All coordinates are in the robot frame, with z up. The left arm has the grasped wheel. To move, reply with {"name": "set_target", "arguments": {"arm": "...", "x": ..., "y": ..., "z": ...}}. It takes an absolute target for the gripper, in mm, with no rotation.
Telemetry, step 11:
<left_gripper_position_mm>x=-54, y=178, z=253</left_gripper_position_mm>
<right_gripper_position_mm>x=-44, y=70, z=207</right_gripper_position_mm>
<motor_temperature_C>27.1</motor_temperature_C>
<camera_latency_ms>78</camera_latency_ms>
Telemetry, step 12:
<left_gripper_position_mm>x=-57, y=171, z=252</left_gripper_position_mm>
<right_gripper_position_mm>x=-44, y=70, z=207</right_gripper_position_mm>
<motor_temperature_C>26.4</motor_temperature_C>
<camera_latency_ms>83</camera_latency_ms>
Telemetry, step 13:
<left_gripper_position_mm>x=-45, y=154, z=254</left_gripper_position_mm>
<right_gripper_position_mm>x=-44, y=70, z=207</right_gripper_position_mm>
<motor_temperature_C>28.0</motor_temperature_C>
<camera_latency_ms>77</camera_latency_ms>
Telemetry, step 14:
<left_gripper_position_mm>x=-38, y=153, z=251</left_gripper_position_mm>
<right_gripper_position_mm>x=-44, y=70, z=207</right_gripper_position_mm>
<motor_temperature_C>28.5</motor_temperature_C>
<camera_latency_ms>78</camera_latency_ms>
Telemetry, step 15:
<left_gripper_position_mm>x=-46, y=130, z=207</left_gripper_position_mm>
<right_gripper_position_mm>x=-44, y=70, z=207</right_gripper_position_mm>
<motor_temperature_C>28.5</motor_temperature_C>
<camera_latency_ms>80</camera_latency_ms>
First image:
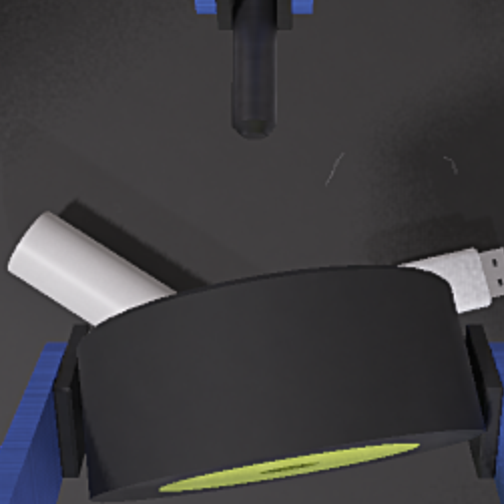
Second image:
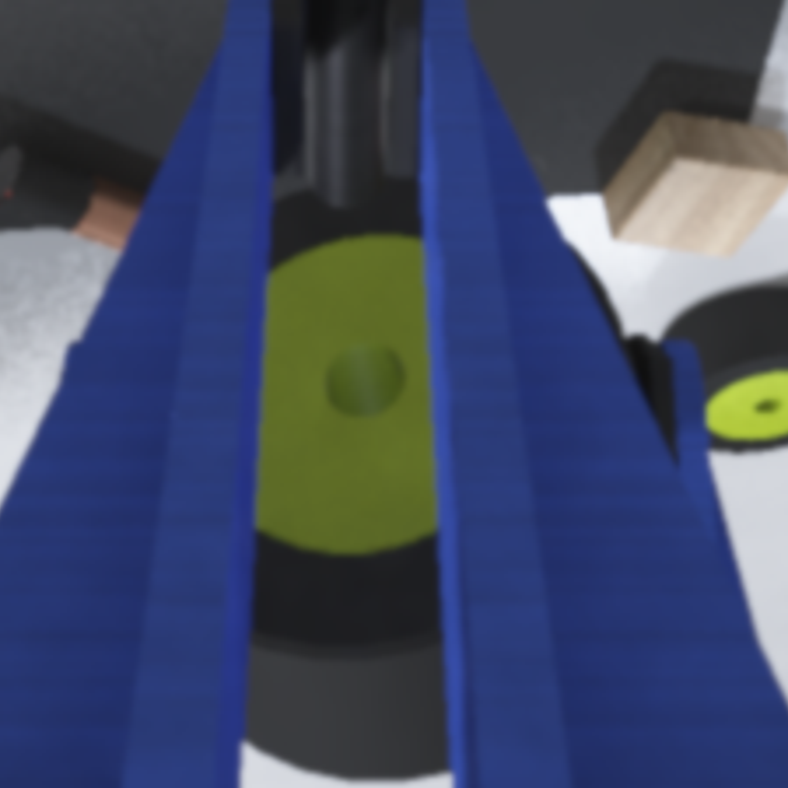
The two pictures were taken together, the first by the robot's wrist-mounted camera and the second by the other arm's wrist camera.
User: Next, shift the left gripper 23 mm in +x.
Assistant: {"name": "set_target", "arguments": {"arm": "left", "x": -23, "y": 130, "z": 207}}
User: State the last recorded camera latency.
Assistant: 80 ms
